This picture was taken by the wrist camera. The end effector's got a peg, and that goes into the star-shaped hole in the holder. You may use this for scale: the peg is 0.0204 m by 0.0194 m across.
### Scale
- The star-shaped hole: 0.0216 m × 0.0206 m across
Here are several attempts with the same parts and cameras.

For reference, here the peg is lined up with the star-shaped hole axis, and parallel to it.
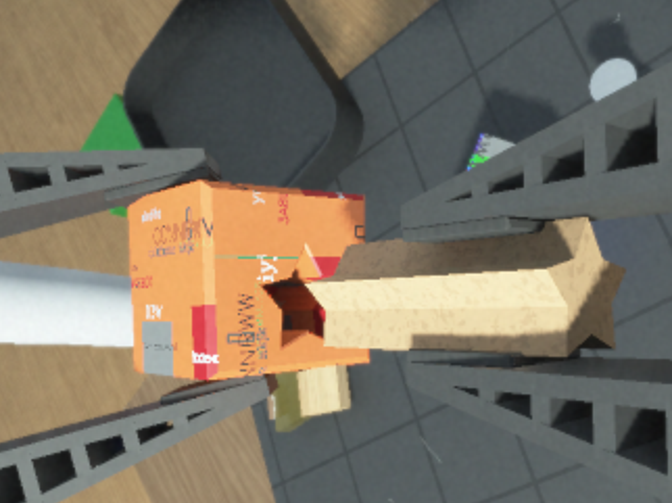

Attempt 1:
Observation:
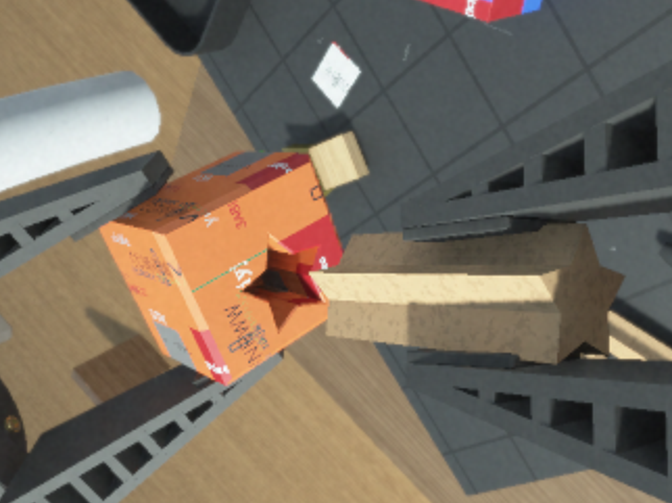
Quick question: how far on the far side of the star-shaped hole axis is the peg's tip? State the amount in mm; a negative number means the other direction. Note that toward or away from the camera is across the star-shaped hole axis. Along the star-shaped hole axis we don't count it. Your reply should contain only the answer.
-2.8
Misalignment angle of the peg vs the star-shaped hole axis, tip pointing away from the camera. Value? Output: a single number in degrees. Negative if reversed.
+2
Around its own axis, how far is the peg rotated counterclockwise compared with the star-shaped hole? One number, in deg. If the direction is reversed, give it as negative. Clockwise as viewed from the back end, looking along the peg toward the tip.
-28
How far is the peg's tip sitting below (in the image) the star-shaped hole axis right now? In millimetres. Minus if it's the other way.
-1.8
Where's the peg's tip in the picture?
(352, 289)

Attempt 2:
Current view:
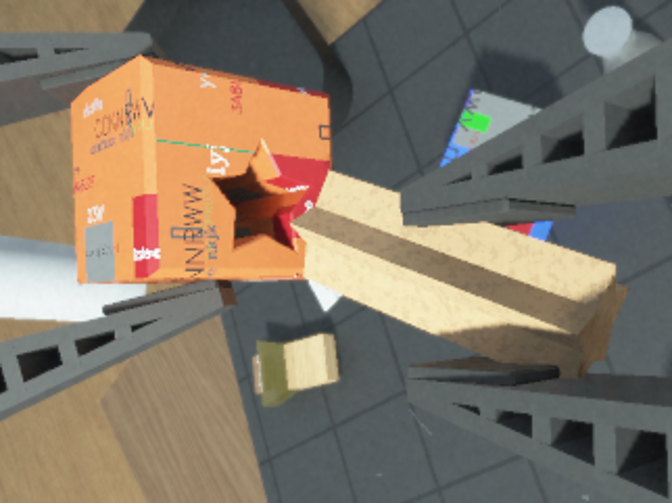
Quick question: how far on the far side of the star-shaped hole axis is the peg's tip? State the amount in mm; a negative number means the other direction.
+5.8
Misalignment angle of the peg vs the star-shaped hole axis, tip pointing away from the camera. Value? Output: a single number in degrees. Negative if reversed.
-11
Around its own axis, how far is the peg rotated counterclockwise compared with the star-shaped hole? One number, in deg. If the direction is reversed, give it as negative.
+17
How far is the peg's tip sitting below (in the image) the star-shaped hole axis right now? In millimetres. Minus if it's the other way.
+6.6
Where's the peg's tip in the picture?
(327, 225)

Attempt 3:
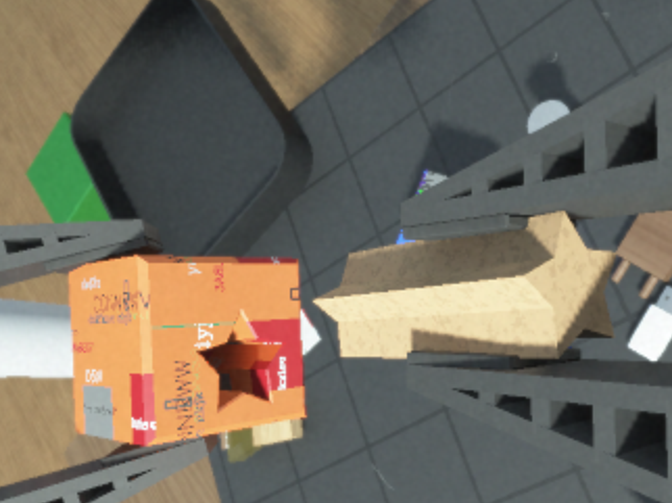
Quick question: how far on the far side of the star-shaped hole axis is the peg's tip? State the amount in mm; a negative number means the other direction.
+6.2
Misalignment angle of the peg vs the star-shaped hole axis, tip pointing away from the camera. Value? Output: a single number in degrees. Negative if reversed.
+9
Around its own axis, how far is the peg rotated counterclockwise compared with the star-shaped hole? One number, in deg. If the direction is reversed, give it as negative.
+9
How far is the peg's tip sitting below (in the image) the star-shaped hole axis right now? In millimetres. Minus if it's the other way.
-11.6
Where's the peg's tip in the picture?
(359, 306)

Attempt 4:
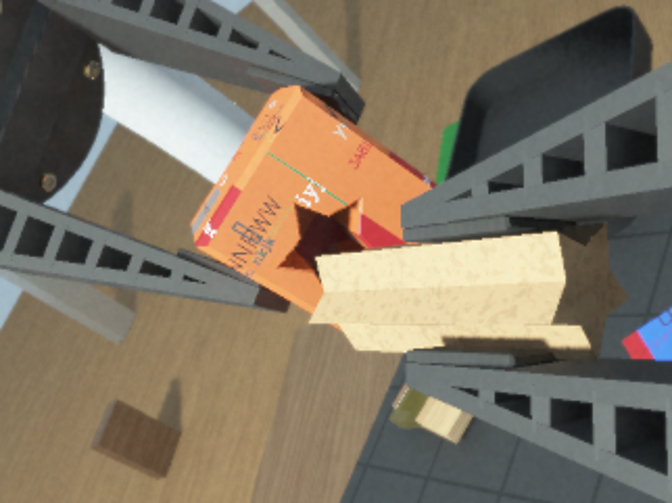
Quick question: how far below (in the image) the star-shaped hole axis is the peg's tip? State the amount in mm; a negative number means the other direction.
+7.9
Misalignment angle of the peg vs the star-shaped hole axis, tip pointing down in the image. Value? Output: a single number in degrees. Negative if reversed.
+11
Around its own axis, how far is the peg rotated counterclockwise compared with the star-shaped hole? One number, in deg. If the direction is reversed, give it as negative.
+1
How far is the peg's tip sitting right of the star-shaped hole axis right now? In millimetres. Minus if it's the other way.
+0.6
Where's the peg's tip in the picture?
(348, 296)

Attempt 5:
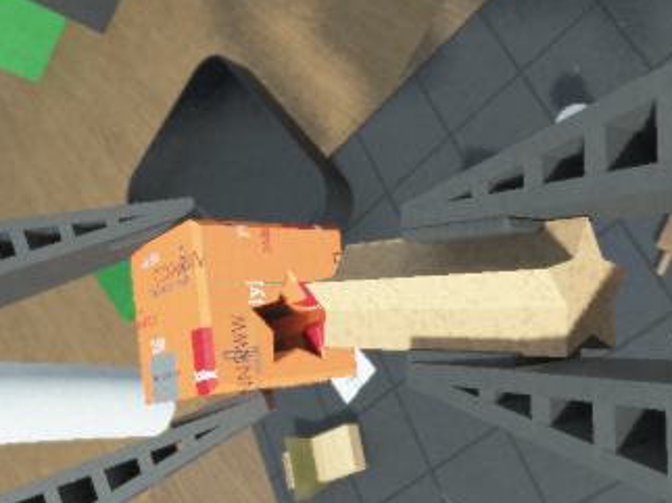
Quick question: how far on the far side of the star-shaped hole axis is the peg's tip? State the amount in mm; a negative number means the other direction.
-7.2
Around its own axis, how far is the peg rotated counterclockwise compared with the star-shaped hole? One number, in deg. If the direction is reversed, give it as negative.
0
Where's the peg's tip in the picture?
(348, 299)

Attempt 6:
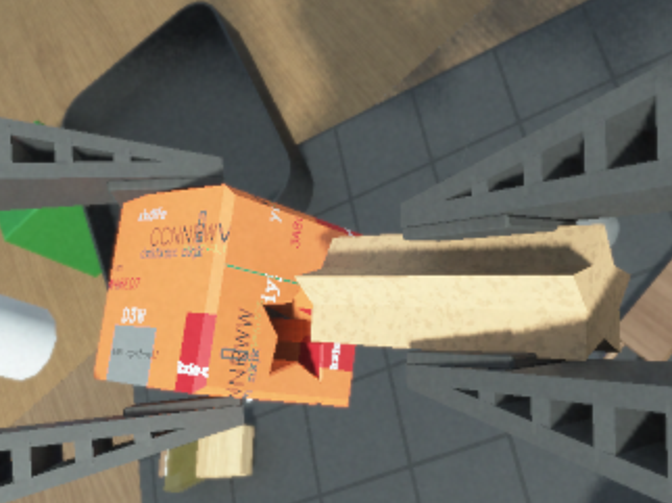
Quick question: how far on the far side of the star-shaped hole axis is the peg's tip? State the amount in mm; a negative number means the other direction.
-0.9
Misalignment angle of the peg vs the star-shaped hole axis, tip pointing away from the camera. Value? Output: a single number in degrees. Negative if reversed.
0
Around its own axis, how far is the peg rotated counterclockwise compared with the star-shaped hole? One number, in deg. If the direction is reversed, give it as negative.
+12
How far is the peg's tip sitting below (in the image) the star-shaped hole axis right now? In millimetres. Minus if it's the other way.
-7.5
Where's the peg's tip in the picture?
(333, 293)

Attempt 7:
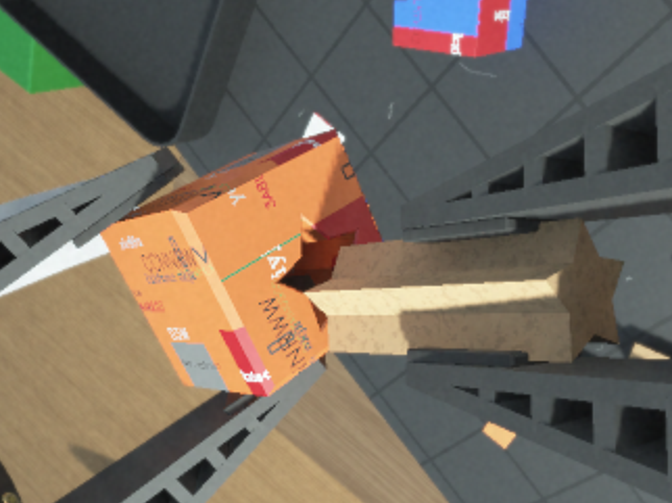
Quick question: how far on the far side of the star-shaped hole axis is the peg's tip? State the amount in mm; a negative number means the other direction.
+2.6
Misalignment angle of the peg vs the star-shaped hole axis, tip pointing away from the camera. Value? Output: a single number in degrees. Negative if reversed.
0
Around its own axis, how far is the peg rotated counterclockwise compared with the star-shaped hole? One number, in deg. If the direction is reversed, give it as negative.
-20
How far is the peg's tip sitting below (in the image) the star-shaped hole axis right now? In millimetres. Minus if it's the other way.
+6.1
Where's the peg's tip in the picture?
(348, 301)
